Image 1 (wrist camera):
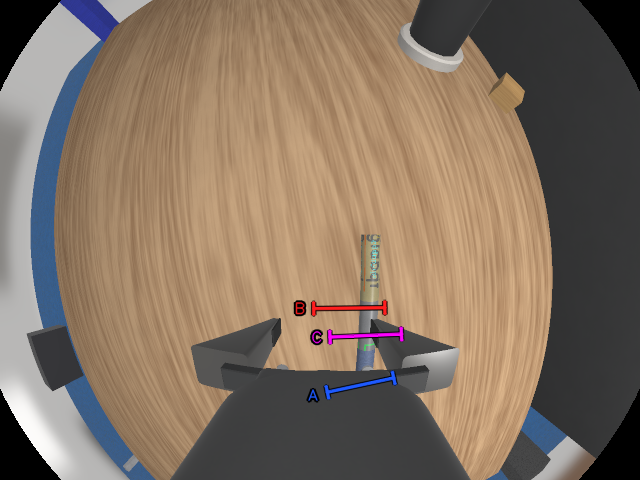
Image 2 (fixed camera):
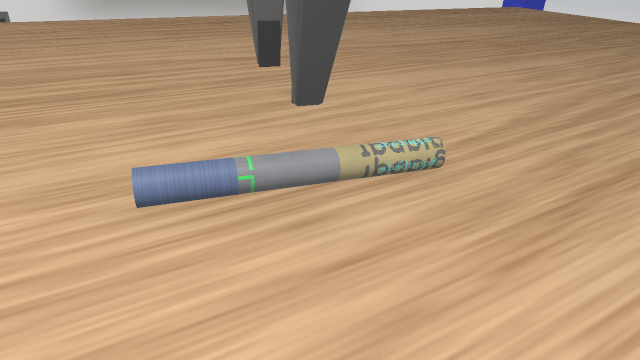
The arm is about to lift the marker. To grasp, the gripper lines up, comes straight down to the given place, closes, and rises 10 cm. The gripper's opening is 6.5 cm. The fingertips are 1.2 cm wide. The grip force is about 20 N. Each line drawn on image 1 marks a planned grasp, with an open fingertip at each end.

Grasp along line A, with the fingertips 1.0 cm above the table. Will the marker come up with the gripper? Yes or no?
No
